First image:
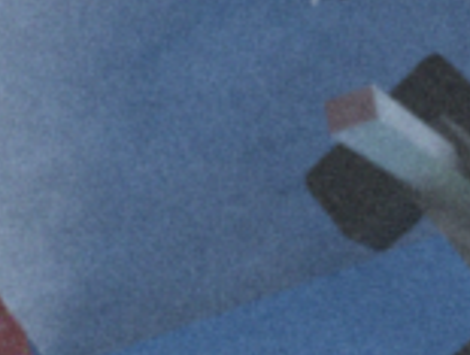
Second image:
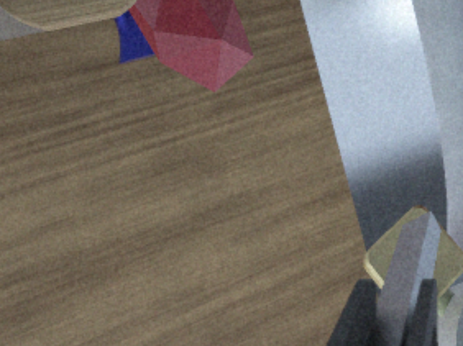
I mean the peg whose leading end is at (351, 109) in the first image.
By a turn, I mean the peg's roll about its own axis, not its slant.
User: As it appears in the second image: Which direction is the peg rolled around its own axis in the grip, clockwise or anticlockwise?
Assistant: anticlockwise

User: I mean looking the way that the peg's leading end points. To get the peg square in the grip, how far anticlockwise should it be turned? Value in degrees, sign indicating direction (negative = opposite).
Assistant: -28
